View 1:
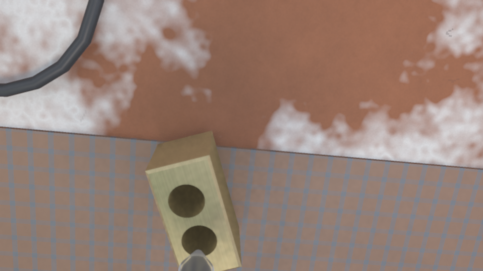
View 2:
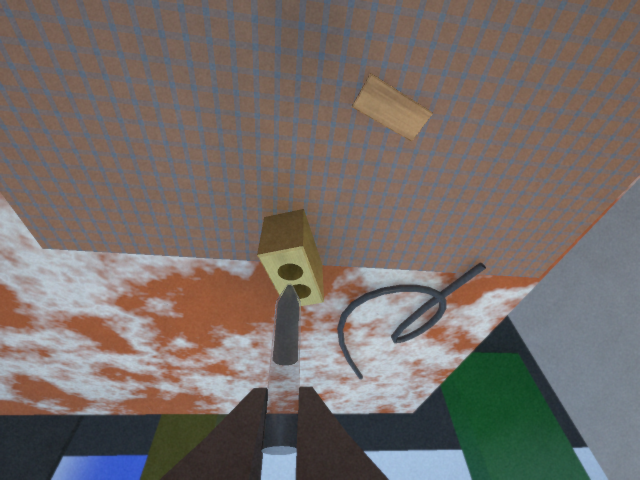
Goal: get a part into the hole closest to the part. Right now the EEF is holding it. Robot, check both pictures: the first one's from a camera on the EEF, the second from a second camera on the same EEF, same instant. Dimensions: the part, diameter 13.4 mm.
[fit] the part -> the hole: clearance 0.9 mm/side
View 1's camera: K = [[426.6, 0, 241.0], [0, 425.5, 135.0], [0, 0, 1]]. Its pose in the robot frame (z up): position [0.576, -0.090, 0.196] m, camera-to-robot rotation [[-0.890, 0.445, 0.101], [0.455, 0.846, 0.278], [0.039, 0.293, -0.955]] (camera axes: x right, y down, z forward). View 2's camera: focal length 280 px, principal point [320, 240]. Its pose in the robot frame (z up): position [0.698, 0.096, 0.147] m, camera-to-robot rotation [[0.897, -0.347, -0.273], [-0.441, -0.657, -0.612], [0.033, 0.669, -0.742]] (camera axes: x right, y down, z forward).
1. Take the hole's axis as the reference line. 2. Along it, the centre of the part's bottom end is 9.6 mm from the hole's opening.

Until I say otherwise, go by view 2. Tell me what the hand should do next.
It's lined up and straight, so guide it straight in.
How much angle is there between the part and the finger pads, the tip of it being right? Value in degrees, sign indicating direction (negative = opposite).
-0.2
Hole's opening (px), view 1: [199, 241]
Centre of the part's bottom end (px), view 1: [198, 253]
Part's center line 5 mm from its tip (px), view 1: [197, 260]
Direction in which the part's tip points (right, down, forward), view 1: [-0.04, -0.29, 0.95]
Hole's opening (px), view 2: [290, 272]
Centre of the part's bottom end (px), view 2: [289, 285]
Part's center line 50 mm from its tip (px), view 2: [284, 376]
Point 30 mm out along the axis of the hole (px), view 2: [287, 316]
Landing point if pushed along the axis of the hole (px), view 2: [290, 272]
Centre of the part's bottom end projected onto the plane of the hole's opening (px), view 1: [199, 240]
